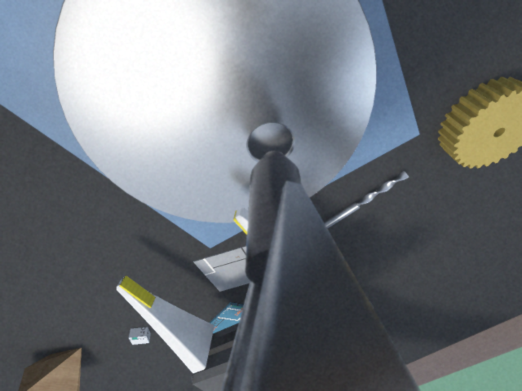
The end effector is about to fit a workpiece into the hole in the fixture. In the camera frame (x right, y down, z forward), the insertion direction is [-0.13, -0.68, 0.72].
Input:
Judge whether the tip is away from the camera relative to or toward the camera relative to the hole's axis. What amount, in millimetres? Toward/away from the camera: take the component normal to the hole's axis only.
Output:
away, 2 mm
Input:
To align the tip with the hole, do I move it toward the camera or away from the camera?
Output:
toward
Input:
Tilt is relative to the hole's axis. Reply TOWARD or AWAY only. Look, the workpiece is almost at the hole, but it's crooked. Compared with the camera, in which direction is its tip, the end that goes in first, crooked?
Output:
AWAY
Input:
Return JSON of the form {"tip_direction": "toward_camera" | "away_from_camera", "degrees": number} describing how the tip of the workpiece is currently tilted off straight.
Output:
{"tip_direction": "away_from_camera", "degrees": 3.8}
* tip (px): [274, 161]
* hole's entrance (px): [270, 144]
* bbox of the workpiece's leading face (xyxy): [261, 150, 286, 171]
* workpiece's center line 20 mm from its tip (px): [275, 187]
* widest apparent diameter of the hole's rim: 46 px
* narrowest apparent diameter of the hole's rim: 39 px
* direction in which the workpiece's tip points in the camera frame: [-0.01, -0.65, 0.76]
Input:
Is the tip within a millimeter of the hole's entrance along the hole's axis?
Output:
no
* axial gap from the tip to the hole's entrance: 12 mm
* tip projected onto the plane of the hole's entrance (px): [270, 147]
